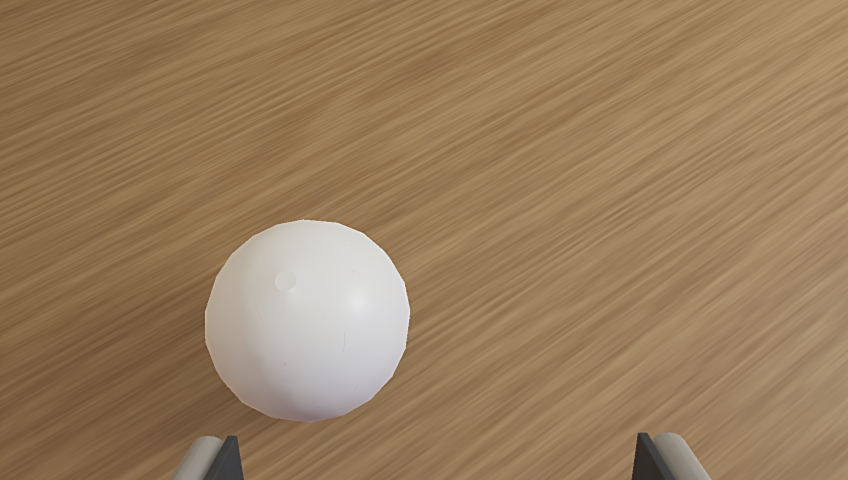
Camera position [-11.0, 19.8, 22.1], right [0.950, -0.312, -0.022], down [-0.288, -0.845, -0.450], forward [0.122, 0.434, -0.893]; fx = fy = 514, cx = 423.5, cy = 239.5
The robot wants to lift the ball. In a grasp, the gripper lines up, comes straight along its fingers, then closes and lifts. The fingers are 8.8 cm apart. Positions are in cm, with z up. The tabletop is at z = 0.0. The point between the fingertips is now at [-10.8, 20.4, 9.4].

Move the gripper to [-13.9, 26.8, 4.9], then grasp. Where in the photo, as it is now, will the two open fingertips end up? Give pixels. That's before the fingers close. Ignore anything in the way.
[169, 316] and [419, 313]

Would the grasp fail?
No
